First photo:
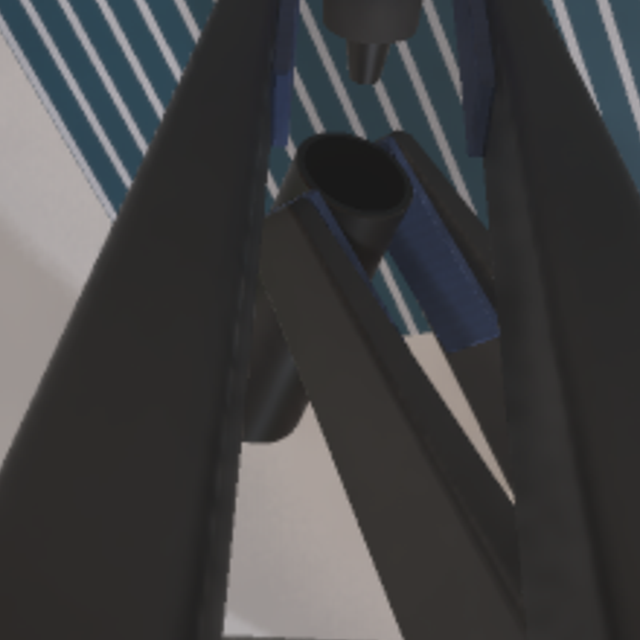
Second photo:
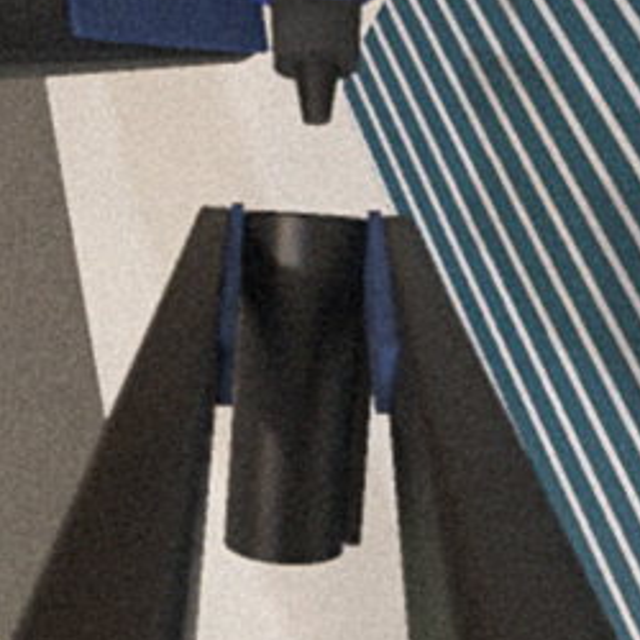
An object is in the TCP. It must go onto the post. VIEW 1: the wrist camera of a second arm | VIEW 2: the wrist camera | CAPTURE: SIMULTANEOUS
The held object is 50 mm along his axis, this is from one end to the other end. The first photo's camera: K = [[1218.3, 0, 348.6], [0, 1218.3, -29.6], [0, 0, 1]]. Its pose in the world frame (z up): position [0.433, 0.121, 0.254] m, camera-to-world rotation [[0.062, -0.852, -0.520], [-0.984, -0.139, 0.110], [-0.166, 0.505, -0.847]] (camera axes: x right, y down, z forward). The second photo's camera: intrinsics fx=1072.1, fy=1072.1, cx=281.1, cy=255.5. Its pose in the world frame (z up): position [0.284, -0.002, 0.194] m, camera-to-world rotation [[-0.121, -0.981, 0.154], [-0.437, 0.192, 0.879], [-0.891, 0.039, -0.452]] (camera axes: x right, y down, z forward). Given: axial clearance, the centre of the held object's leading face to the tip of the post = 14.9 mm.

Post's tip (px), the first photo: (364, 77)
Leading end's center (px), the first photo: (355, 172)
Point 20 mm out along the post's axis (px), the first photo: (352, 194)
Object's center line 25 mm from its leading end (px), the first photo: (299, 290)
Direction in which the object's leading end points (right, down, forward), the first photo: [0.34, -0.81, -0.47]
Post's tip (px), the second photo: (316, 121)
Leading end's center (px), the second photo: (306, 213)
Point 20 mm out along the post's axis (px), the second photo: (317, 248)
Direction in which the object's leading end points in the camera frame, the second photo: [0.07, -1.00, -0.07]
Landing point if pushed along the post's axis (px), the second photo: (306, 118)
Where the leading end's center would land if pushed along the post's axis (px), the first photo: (364, 83)

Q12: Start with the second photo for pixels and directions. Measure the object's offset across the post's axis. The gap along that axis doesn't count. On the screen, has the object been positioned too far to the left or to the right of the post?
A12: It has been positioned too far to the left.

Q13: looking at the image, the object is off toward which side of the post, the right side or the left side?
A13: the left side

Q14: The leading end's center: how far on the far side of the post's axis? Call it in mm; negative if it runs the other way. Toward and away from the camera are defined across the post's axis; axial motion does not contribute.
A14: -1.1

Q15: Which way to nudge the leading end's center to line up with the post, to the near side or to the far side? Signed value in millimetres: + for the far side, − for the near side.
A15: 1.1

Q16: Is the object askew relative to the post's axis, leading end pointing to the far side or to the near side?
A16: Near side

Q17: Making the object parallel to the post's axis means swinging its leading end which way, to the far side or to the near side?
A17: Far side

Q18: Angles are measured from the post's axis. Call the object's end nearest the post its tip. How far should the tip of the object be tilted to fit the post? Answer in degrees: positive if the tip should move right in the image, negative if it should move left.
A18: -4°

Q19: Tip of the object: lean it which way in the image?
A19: Left
